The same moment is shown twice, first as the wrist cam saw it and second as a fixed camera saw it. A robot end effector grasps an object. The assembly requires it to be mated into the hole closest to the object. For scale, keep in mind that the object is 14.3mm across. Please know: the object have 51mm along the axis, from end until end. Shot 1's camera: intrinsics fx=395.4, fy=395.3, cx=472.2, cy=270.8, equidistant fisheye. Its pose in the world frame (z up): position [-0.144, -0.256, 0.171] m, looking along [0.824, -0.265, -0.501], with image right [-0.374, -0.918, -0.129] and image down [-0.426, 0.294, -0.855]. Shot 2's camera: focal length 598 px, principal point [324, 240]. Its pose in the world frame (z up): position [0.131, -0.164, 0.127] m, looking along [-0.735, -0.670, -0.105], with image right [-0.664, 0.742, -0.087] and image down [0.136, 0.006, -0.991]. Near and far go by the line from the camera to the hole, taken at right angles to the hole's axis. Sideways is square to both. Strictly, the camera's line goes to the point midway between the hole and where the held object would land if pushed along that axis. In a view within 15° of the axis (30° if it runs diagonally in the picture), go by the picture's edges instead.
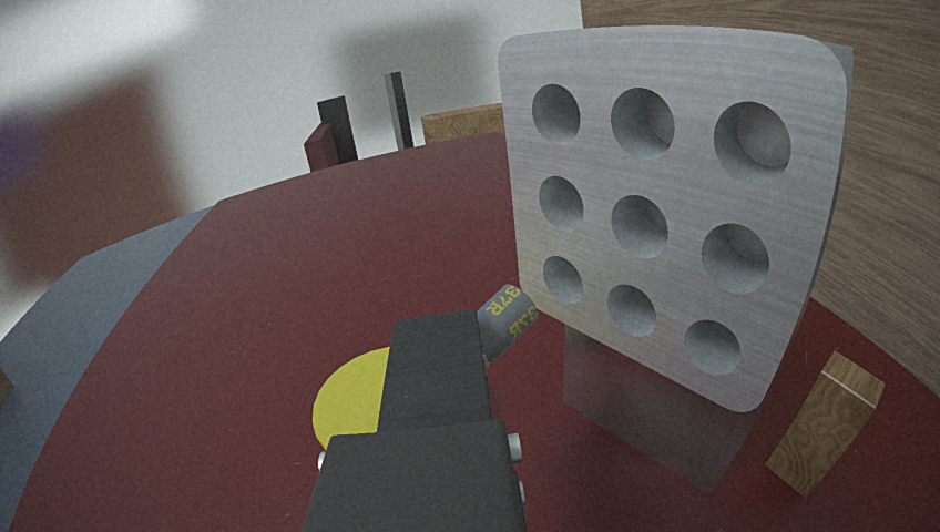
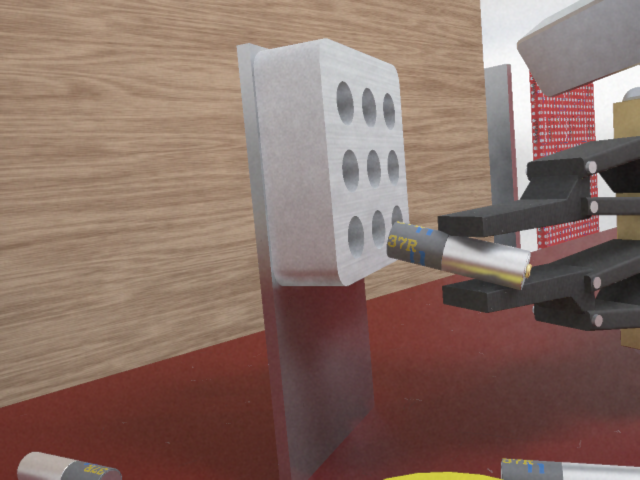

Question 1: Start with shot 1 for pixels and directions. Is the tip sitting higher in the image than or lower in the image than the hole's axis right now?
higher

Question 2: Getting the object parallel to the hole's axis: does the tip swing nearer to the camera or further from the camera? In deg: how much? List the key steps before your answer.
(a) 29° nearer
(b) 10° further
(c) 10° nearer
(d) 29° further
If it were straight, the object would be seen about 57° from end-on
It's seen about 67° from end-on
Its tail end leans 67 - 57 = 10° further from the camera, so its tip points nearer to the camera
So: b

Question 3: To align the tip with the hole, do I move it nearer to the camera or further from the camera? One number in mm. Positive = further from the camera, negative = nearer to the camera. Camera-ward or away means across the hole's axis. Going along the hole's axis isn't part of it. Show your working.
Shot 1: tip at [521, 301], hole at [562, 280]
Shot 2: tip at [392, 239], hole at [356, 237]
Let g be the gap along the axis, d the offset away from shot 1's camera, and s the offset downward in shot 1
s ≈ -1.3 mm
In shot 1 it looks 14.1 mm out along the axis: 0.77 g + 0.64 d = 14.1
In shot 2 it looks 13.8 mm out along the axis: 0.92 g - 0.24 d + 0.29 s = 13.8
Solving: g = 16.1 mm, d = 2.7 mm
So: -2.7
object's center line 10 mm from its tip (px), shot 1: [499, 323]
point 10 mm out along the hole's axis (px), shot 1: [541, 293]
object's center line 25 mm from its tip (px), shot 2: [456, 254]
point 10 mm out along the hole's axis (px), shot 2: [379, 236]
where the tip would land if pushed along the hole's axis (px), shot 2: [353, 240]
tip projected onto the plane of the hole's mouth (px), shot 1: [555, 279]

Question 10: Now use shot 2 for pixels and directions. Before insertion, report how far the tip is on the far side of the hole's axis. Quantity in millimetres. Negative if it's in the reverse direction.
-2.8

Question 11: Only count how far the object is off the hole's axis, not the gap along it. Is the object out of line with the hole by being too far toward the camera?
Yes
